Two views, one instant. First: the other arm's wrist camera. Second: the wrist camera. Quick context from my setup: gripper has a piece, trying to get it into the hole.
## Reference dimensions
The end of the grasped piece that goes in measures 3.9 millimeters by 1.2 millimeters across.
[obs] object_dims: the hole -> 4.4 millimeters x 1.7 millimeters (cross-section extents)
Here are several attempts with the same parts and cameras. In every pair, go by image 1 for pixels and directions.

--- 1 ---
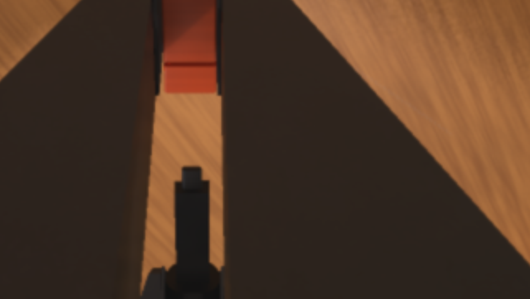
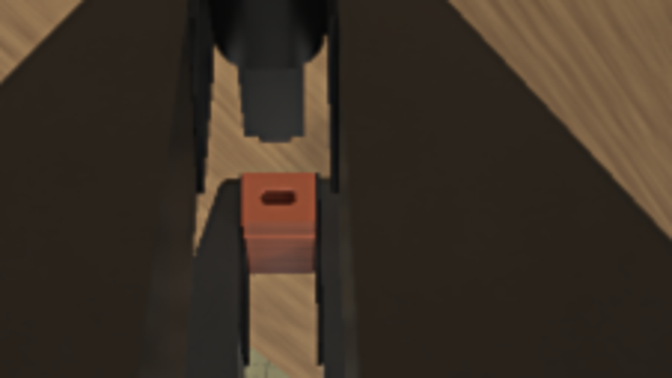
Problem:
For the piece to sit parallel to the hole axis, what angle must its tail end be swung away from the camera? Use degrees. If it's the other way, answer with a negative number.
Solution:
0

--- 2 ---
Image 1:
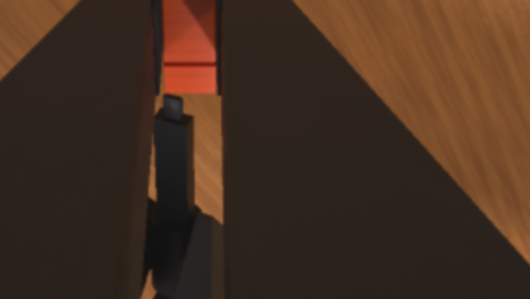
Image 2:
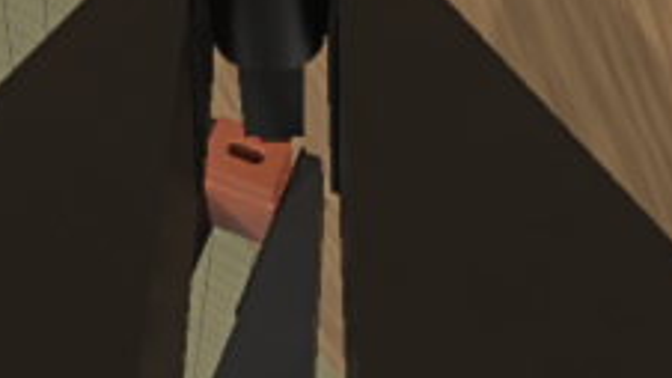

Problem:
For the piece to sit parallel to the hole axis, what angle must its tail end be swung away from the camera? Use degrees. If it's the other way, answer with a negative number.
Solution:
0

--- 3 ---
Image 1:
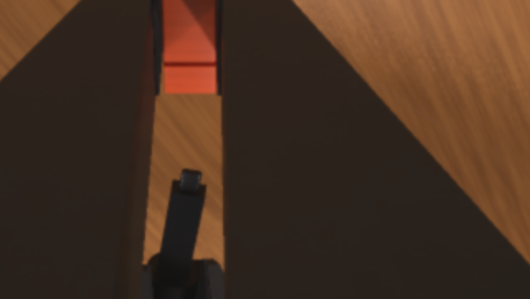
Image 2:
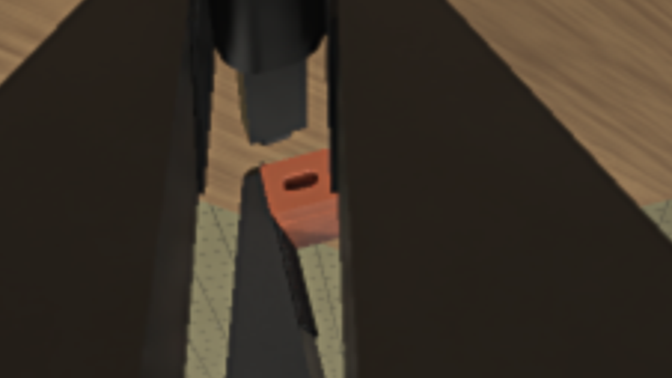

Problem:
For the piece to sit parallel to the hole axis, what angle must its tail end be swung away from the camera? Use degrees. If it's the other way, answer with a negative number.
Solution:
-4

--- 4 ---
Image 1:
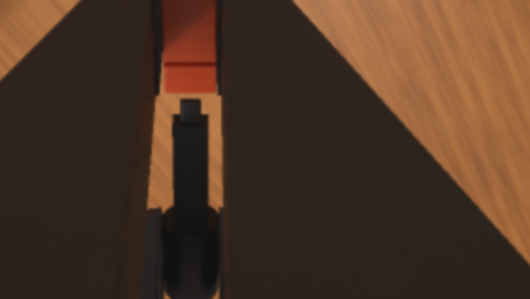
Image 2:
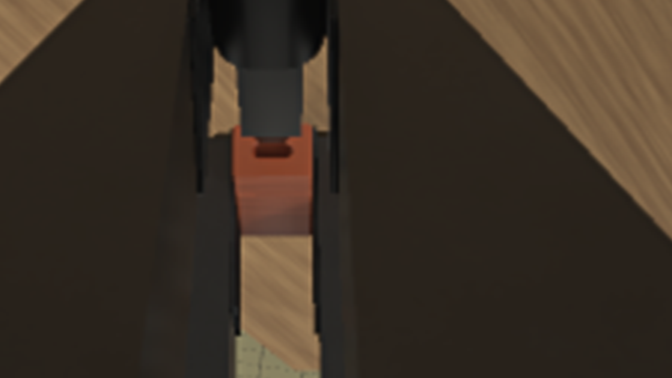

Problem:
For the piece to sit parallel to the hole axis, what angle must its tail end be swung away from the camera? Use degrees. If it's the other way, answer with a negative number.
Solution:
0

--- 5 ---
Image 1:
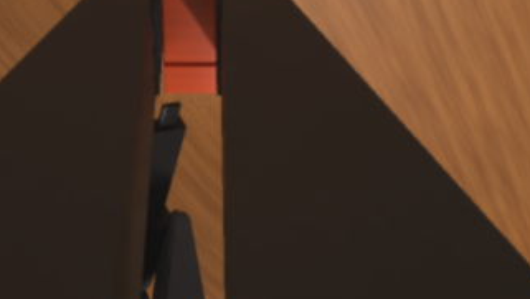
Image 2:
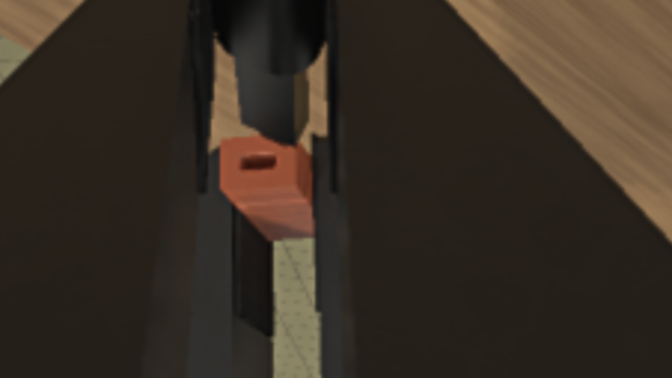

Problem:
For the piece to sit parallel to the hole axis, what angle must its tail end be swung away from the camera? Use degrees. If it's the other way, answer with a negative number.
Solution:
-3

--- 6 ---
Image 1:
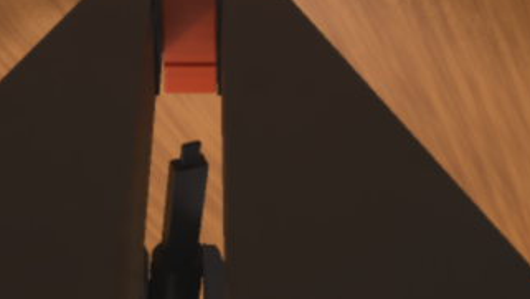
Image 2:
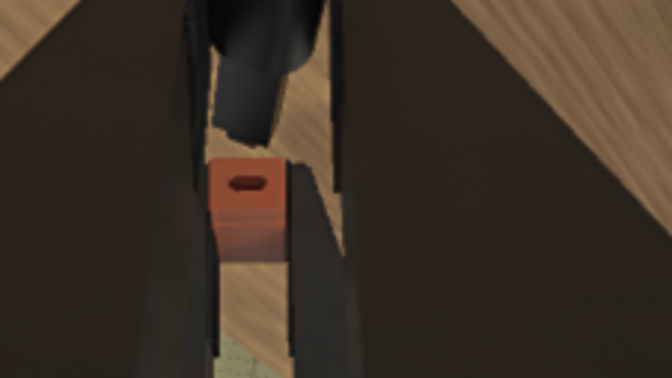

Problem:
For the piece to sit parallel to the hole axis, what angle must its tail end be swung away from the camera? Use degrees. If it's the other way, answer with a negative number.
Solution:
-1
